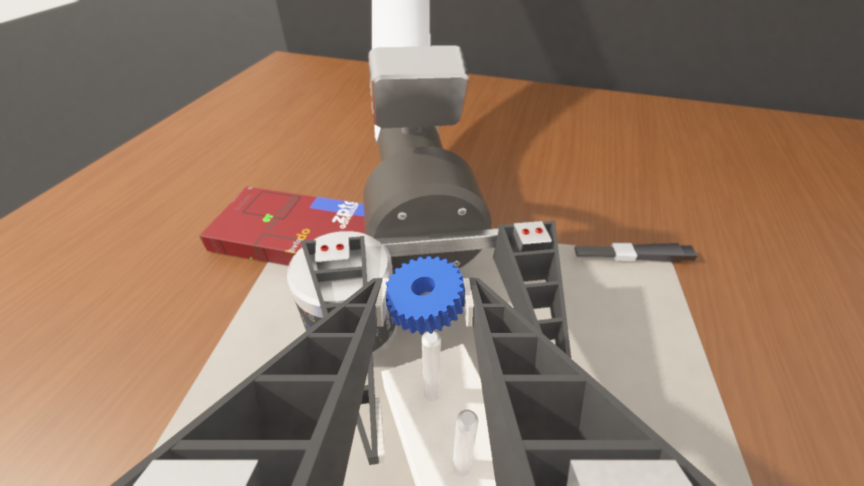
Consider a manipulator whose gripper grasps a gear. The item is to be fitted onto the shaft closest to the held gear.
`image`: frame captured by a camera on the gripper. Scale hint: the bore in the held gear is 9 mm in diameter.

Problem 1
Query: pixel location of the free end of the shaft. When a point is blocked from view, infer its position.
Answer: (431, 337)
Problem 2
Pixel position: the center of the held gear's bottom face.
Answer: (427, 301)
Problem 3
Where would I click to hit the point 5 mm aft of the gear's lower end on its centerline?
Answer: (425, 292)
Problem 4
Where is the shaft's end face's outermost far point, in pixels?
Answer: (431, 332)
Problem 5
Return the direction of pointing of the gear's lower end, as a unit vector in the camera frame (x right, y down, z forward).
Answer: [0.18, 0.71, 0.68]
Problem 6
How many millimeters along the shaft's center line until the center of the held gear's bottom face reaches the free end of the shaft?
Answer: 28 mm
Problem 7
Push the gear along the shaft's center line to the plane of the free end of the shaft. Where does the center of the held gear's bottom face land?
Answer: (428, 342)
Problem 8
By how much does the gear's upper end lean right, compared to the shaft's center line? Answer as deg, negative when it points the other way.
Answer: -10
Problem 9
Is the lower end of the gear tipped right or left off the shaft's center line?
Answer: Right
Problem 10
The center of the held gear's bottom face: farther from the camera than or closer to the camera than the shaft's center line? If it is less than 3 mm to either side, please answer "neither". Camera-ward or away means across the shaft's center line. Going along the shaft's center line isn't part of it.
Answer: neither
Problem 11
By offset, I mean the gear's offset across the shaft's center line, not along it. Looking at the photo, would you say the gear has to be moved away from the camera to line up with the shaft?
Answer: Yes
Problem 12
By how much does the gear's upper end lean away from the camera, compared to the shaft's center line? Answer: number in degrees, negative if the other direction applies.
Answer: 0
